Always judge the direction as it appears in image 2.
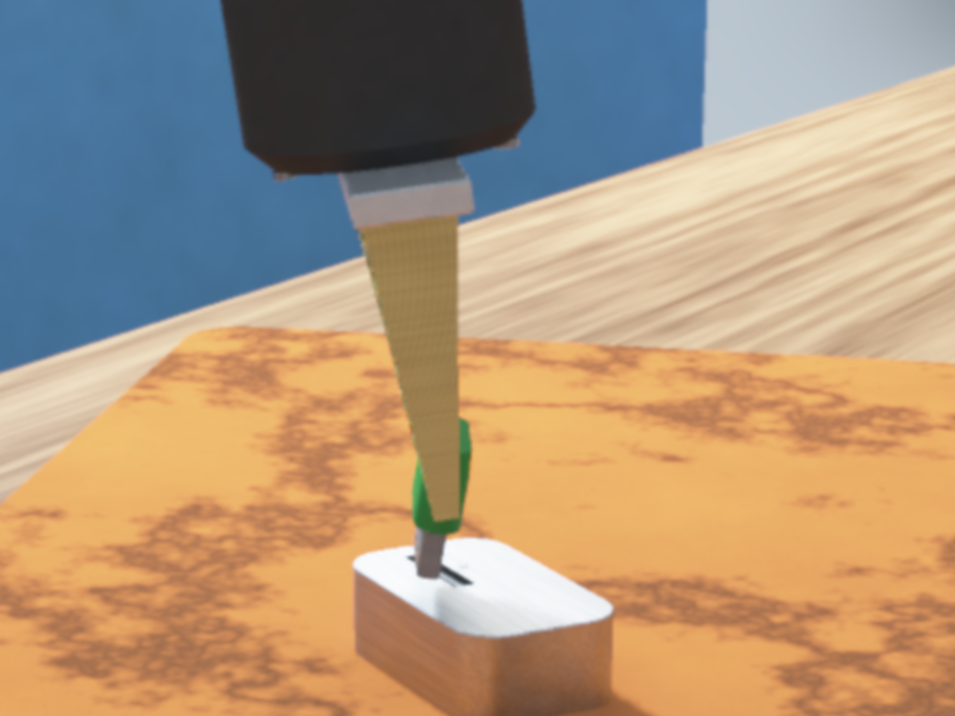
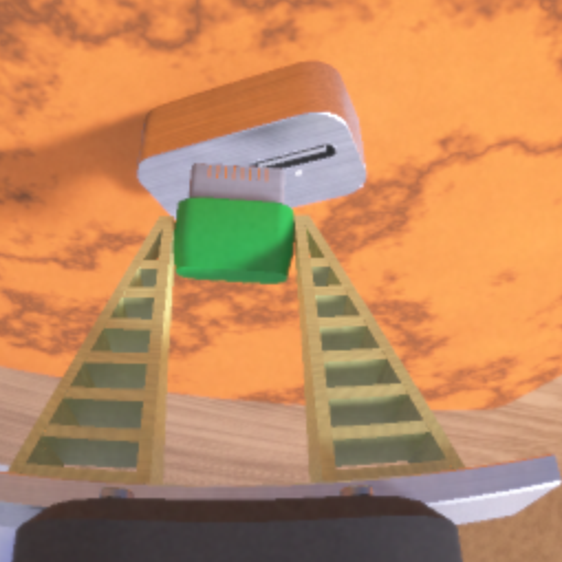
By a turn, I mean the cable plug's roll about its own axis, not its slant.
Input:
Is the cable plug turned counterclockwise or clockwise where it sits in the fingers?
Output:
Clockwise
